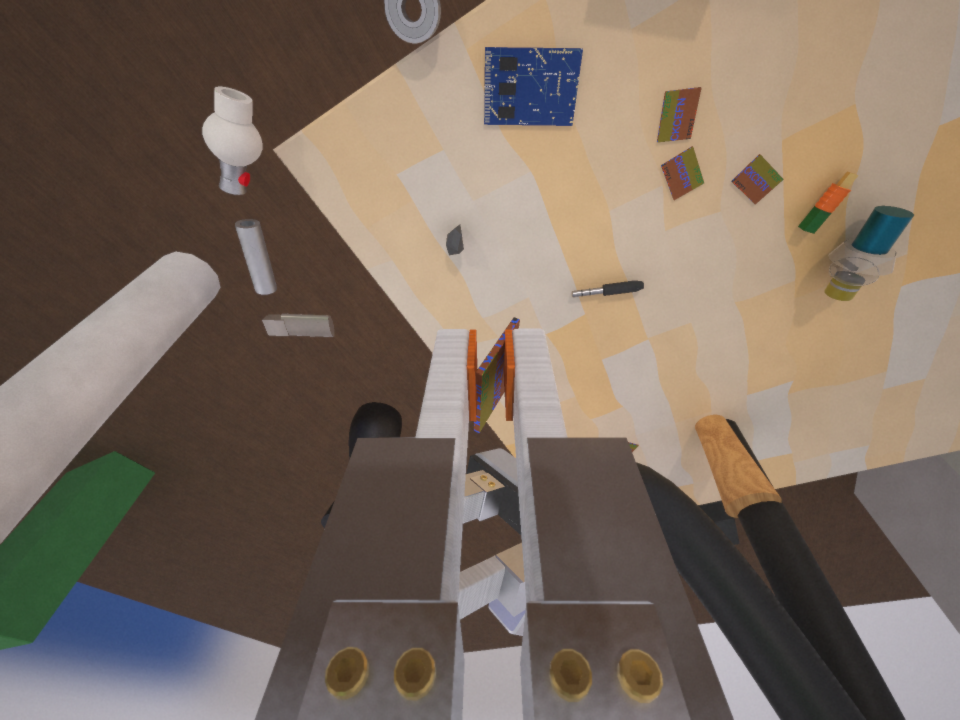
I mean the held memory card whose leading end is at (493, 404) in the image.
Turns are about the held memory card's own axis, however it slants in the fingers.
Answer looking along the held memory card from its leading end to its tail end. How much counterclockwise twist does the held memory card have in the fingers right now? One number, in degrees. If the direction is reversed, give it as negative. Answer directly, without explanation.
28
